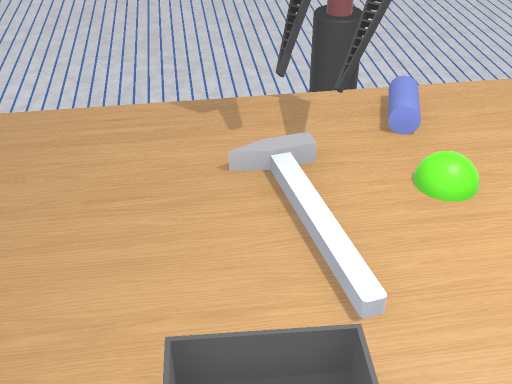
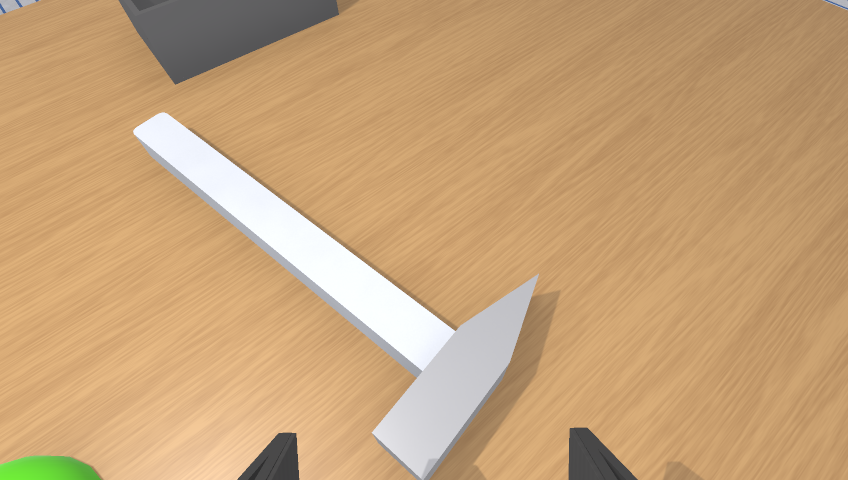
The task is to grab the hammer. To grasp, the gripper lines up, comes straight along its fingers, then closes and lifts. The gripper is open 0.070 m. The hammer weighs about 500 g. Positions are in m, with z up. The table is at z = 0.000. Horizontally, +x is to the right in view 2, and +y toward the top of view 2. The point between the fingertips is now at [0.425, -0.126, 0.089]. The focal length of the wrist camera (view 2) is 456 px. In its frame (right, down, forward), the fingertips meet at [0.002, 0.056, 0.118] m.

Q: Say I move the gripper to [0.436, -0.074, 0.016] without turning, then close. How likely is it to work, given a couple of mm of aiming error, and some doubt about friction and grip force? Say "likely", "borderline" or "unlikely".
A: unlikely

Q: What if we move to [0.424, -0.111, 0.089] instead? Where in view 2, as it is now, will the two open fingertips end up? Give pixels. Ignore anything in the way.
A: [302, 399] and [555, 394]
